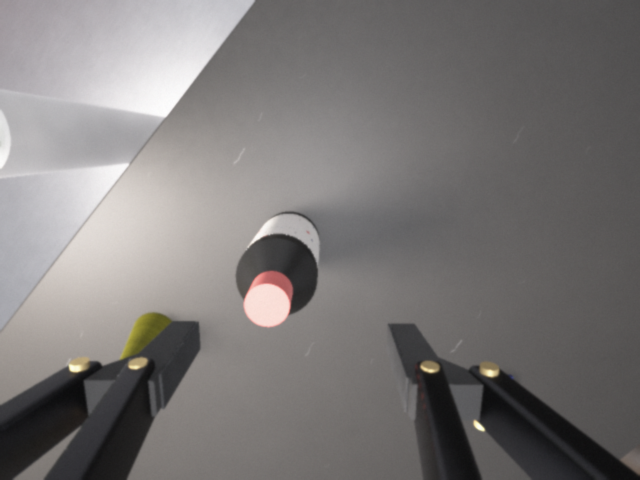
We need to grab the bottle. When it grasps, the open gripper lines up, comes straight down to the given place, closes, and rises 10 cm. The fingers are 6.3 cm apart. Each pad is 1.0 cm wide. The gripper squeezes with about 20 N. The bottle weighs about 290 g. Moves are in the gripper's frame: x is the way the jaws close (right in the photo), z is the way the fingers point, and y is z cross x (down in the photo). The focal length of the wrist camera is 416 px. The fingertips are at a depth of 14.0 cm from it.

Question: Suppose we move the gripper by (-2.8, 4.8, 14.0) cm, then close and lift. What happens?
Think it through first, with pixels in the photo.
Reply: Open fingertips: (223, 307) and (314, 308)
Their height above the table: 14.9 cm
Way in: clear.
The fingers overlap it by 2.7 cm from their tips.
They meet a corner or a slope.
That's too steep for friction to hold.
Answer: It slips out as the fingers close.
